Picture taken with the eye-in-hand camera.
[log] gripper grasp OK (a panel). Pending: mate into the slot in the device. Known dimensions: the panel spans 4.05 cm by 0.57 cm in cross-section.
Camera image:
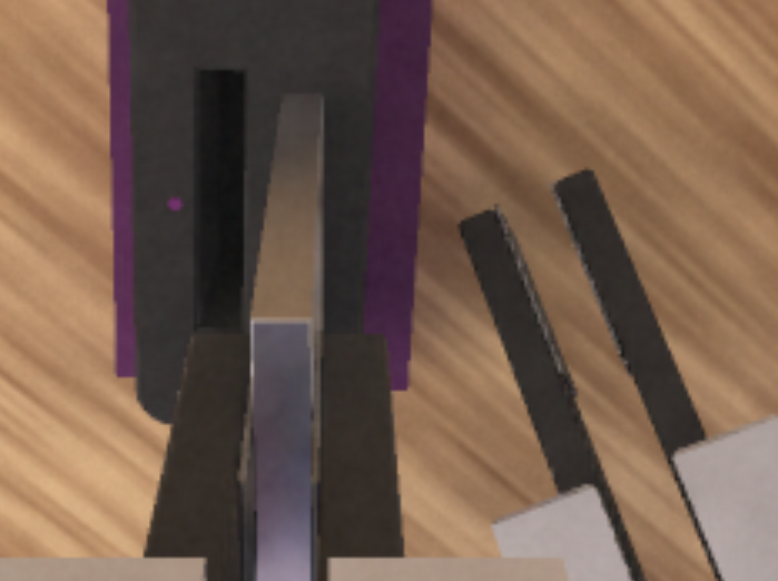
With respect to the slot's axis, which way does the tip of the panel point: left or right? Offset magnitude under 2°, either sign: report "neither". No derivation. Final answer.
neither
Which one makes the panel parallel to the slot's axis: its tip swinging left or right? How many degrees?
1° right
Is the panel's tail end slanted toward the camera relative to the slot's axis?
yes
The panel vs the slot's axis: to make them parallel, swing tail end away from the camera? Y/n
yes
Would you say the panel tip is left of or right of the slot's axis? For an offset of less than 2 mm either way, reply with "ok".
right
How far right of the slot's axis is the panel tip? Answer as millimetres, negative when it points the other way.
12.8
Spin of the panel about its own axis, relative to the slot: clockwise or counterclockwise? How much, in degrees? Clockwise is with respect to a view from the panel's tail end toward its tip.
2° counterclockwise
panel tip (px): (303, 223)
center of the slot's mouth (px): (220, 205)
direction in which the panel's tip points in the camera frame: [0.00, -0.36, 0.93]
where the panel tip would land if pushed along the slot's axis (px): (303, 222)
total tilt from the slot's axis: 2°
